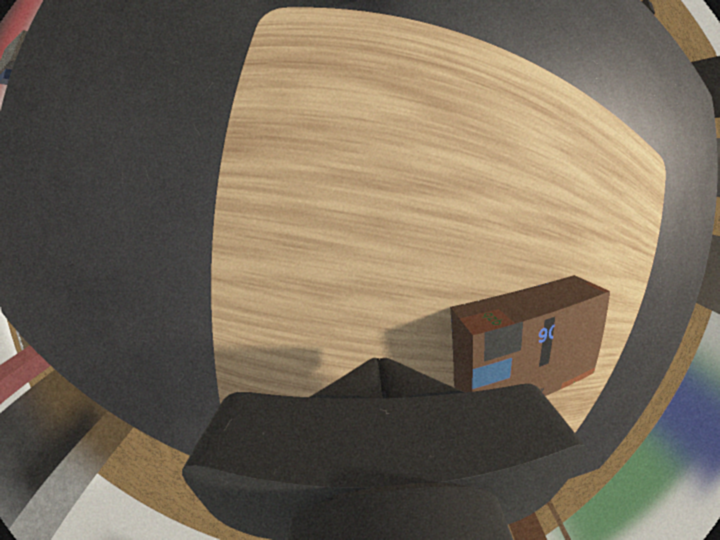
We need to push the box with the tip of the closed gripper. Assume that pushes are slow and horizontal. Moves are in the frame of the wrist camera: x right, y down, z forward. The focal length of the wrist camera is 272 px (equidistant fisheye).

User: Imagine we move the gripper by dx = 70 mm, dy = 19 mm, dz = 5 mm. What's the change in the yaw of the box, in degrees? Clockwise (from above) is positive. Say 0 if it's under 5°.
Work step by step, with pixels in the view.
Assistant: The push goes from (378, 366) to (494, 385).
In the view, it goes mostly right.
The center of mass is at (532, 344). Projected to the push's height, it's at (543, 354).
The push's line passes below the center of mass.
Pushing right, below the center of mass, turns it counterclockwise.
Answer: -9

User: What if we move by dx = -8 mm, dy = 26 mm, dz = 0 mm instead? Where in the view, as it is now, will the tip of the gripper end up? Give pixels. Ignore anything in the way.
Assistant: (363, 411)

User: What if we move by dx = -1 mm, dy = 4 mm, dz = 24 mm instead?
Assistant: (374, 359)
